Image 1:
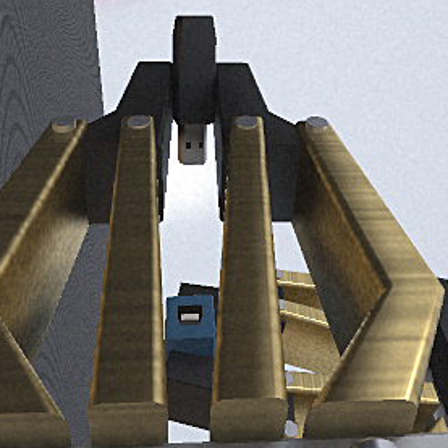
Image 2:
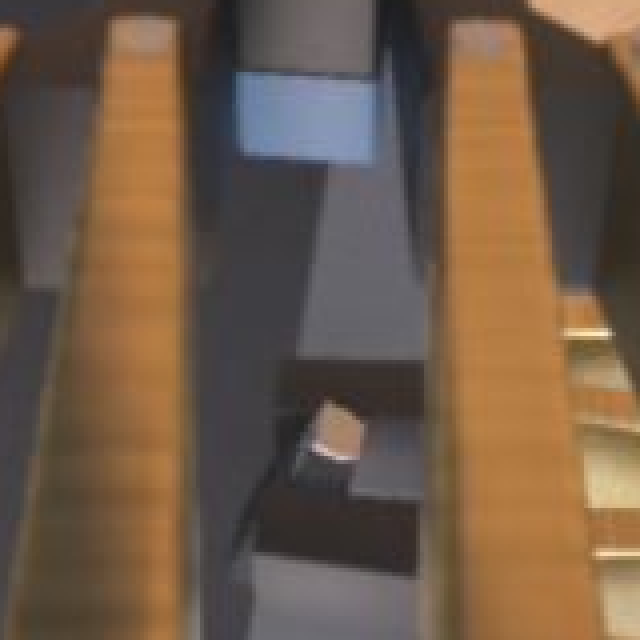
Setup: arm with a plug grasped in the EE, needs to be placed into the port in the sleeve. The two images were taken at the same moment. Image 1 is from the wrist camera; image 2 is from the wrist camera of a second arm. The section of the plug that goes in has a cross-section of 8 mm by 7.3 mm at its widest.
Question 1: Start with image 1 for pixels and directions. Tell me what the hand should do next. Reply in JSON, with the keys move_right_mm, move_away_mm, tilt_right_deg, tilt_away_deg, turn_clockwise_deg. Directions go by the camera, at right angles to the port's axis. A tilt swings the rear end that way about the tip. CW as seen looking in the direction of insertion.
{"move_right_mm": -0.2, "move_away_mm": 3.0, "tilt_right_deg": 0, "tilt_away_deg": -20, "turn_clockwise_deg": 7}
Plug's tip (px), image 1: (192, 161)
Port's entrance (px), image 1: (190, 315)
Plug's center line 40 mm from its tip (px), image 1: (193, 22)
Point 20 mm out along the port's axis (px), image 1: (190, 273)
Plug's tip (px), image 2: (340, 432)
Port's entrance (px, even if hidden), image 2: (317, 109)
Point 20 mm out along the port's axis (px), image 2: (318, 221)
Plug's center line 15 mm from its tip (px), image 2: (309, 481)
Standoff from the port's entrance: 67 mm
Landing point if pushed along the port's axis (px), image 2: (341, 112)
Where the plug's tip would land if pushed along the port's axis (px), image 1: (190, 322)
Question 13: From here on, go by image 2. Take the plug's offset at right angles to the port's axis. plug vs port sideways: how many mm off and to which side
3 mm, right
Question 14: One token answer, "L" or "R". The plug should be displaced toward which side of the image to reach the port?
L
